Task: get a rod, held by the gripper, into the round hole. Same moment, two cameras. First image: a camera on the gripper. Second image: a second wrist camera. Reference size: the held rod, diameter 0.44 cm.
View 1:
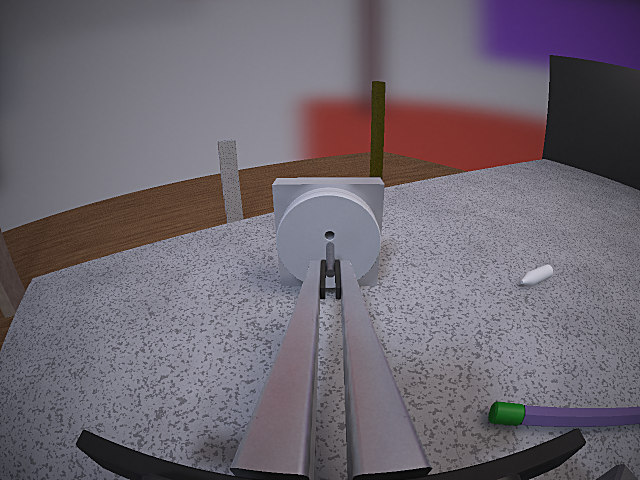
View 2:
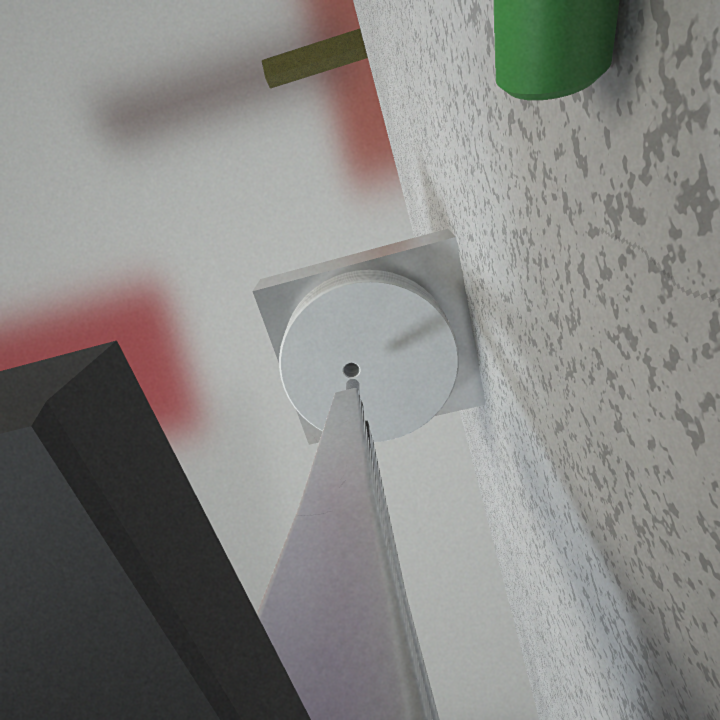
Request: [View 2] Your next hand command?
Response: It's lined up and straight, so slide it straight in.
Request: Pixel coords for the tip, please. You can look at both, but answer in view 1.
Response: [330, 245]
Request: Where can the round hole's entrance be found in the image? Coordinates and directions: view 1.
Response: [329, 235]
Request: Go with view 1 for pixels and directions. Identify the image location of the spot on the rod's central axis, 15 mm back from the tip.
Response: [330, 259]
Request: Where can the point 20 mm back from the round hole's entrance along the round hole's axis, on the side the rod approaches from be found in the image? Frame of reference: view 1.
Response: [329, 252]
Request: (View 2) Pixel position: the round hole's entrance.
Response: [351, 370]
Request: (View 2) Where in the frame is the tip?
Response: [352, 384]
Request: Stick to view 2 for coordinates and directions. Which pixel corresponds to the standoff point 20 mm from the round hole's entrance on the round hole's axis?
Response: [351, 398]
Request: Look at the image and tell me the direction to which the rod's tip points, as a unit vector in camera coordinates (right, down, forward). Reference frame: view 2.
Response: [0.00, -0.42, 0.91]
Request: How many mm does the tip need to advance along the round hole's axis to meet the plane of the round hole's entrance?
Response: 11.3 mm
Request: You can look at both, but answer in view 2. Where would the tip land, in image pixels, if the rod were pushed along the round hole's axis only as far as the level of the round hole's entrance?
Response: [352, 369]
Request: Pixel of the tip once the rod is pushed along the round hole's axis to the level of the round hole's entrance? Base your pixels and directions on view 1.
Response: [330, 236]
